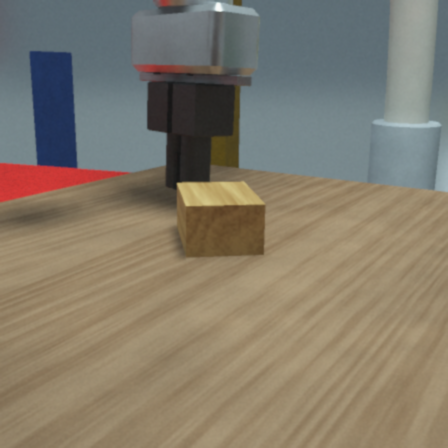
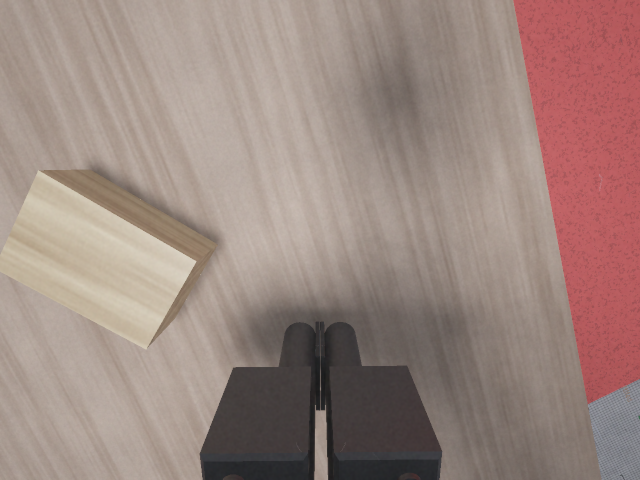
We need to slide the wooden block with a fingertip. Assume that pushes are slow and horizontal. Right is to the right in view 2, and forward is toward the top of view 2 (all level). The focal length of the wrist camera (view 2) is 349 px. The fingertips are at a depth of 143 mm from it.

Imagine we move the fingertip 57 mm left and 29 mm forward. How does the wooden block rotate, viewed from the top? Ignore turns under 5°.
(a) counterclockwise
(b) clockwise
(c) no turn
c
